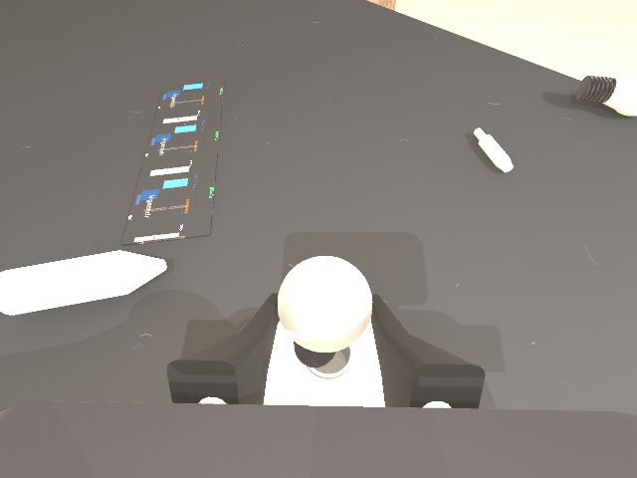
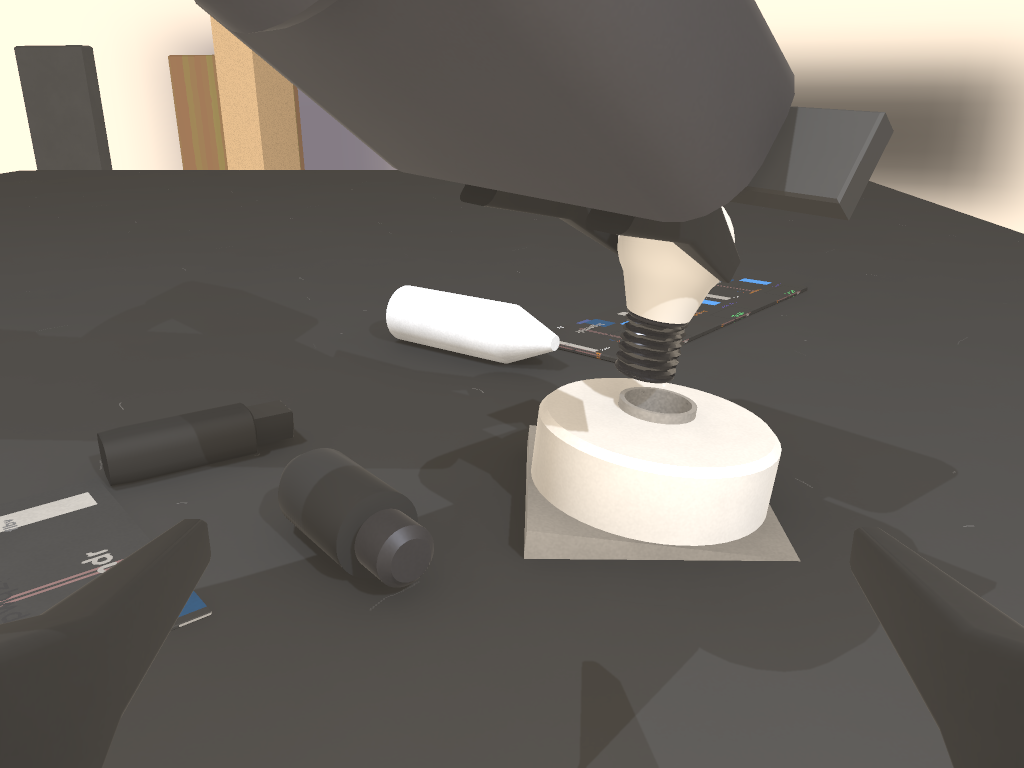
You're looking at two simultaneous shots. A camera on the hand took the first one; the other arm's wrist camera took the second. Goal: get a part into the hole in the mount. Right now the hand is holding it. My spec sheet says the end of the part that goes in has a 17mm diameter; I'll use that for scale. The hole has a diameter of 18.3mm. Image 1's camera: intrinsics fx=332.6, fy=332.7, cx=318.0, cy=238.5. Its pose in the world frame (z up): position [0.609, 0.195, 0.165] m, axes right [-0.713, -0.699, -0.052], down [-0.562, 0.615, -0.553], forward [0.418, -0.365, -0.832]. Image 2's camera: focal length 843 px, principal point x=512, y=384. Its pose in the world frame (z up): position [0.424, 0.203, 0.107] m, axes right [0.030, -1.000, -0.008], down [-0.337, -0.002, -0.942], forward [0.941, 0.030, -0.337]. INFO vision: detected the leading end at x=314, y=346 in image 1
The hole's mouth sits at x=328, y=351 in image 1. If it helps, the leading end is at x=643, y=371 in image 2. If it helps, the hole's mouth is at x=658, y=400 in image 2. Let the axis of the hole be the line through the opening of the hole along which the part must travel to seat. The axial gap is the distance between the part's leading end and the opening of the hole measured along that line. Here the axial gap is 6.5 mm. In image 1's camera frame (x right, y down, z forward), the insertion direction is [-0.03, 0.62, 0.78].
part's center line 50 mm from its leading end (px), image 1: x=330, y=277
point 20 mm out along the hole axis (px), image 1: x=331, y=331
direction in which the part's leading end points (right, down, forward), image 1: [-0.10, 0.63, 0.77]
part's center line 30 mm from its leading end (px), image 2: x=670, y=265
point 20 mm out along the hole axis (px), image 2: x=670, y=329
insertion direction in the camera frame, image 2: [-0.11, 0.93, 0.34]
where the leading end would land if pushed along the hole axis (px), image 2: x=640, y=394
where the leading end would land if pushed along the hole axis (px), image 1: x=314, y=352

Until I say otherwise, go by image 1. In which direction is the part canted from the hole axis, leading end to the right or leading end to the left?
left

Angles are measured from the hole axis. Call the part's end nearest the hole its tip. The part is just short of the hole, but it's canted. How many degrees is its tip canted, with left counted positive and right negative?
+4°

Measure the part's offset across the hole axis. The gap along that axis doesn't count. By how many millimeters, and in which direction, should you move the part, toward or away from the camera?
1.4 mm away from the camera

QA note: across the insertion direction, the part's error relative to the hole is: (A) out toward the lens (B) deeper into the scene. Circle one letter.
A

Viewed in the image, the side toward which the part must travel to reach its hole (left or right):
Right

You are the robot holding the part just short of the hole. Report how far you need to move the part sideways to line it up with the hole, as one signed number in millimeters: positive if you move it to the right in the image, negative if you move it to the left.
+5.6 mm

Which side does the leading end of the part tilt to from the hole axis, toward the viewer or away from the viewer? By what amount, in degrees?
toward, 2°
